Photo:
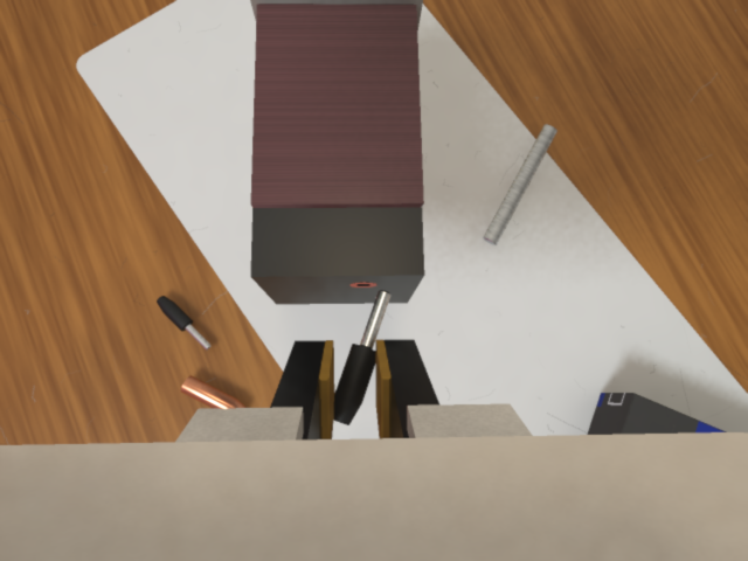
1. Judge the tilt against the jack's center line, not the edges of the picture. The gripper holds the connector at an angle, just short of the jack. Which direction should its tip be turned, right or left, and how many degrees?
Left, 19.7 degrees

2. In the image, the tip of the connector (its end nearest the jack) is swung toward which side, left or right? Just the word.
right

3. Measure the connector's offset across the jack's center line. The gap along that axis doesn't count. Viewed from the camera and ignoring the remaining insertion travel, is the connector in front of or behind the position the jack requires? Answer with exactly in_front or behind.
in_front

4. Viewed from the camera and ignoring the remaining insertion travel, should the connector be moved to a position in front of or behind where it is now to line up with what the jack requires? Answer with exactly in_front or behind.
behind

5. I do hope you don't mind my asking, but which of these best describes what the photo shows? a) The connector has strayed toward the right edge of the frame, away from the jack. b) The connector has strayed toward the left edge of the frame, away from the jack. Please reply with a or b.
a

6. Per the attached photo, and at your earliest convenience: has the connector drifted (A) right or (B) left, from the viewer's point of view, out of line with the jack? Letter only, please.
A

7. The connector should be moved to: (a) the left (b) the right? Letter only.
a
